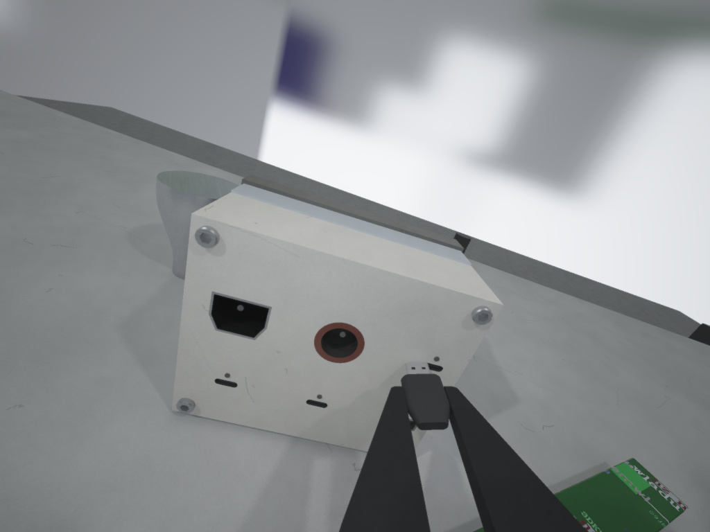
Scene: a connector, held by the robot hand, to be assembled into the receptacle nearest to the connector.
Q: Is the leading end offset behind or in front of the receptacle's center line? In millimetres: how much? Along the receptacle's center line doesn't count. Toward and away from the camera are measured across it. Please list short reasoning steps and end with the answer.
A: Leading end at [416, 364], receptacle at [431, 367]
Gap along the axis ≈ 0.2 mm
Pushed straight in, it lands at [416, 363]
Its miss has a component of 7.0 px toward the viewer
Scale that way ≈ 2.09 px/mm
Offset = 7.0 / 2.09 = 3.3 mm
Answer: in front, 3.3 mm
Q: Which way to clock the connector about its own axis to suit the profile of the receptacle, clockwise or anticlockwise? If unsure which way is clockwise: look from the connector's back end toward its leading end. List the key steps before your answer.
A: Across its leading end, its midline runs from [405, 364] to [427, 363]
Matched to the receptacle, that would run from [405, 361] to [426, 366]
So it's rolled about 18° anticlockwise
Answer: clockwise
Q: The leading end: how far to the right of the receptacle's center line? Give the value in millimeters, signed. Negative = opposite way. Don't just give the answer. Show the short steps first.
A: Leading end at [416, 364], receptacle at [431, 367]
Gap along the axis ≈ 0.2 mm
Pushed straight in, it lands at [416, 363]
Its miss has a component of 14.1 px to the left
Scale that way ≈ 2.75 px/mm
Offset = 14.1 / 2.75 = 5.1 mm
Answer: -5.1
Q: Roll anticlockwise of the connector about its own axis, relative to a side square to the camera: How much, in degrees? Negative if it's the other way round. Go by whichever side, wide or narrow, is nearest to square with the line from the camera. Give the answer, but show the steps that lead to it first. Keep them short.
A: Across its leading end, its midline runs from [405, 364] to [427, 363]
Square to the camera, that would run from [405, 366] to [427, 361]
So it's rolled about 16° clockwise
Answer: -16
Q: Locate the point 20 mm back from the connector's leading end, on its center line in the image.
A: [429, 411]
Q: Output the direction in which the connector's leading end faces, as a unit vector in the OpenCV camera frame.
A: [-0.02, -0.44, 0.90]
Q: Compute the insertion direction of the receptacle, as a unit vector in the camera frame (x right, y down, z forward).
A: [0.00, -0.42, 0.91]
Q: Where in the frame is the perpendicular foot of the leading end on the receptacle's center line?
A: [432, 367]
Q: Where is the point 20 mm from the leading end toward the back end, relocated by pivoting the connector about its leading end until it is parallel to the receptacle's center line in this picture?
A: [428, 410]
